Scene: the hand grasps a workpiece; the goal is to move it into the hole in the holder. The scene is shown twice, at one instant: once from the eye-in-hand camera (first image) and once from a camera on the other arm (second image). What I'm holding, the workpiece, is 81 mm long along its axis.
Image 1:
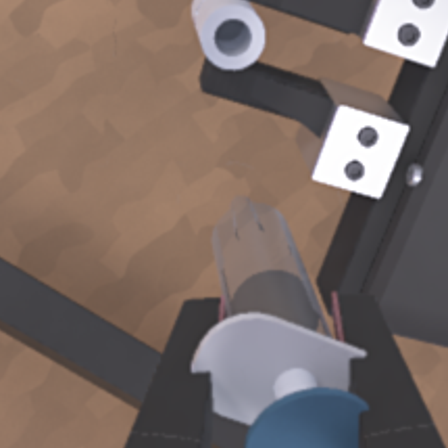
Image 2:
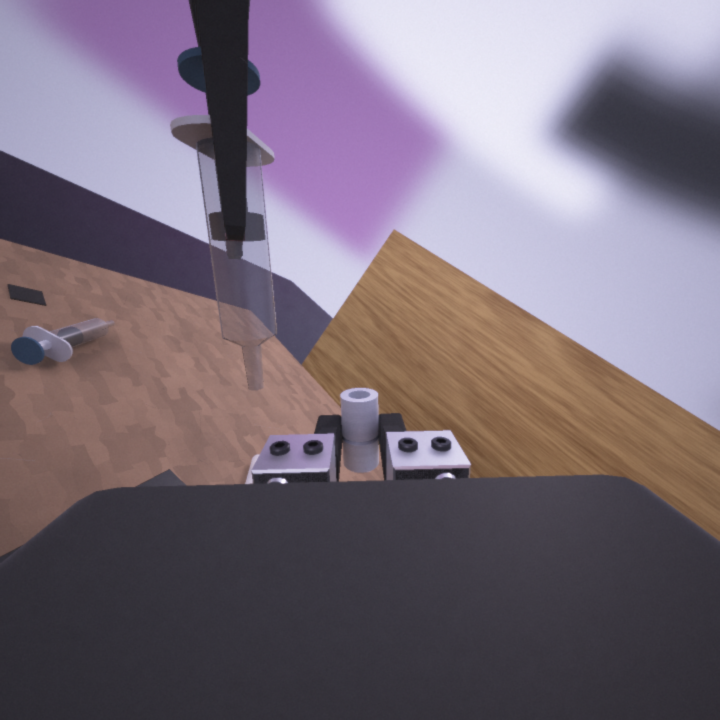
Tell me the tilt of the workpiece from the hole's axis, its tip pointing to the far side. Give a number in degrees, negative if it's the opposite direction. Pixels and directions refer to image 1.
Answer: 0
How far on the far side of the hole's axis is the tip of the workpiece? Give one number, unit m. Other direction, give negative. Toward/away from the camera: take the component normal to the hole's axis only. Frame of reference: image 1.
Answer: 0.0316
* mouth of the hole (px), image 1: (233, 37)
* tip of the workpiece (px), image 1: (241, 205)
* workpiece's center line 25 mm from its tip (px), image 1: (257, 258)
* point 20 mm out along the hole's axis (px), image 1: (245, 63)
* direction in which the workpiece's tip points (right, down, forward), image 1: [-0.15, -0.43, 0.89]
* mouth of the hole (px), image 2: (359, 394)
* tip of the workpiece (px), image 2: (256, 387)
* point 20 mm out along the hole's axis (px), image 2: (357, 337)
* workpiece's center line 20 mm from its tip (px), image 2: (248, 322)
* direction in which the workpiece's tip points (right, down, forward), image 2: [0.03, 0.97, 0.26]
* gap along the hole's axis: 0.0076 m
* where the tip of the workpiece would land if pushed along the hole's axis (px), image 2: (258, 410)
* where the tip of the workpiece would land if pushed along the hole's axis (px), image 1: (237, 191)
